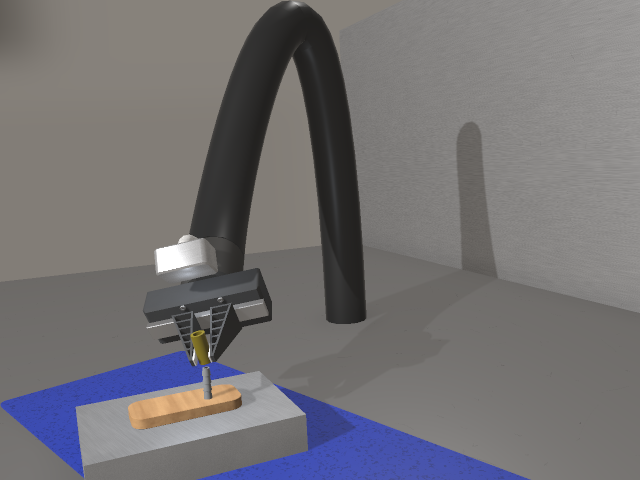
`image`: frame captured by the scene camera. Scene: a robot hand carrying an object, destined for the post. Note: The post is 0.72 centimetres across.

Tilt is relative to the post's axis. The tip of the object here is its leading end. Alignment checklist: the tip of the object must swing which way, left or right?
left
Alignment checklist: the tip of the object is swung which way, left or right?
right
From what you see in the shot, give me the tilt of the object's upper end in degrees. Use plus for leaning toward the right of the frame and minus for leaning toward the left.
-12°
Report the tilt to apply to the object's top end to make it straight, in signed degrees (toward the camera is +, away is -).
-6°
